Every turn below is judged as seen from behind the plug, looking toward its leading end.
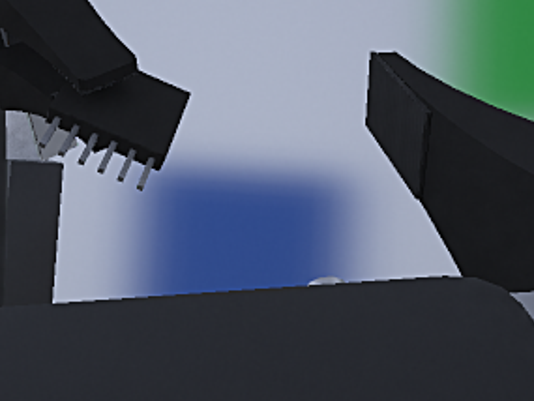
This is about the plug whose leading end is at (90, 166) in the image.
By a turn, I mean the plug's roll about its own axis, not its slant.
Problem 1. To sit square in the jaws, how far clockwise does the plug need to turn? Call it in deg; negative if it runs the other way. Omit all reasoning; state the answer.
27

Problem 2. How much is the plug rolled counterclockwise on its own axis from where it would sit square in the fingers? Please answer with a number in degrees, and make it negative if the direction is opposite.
27
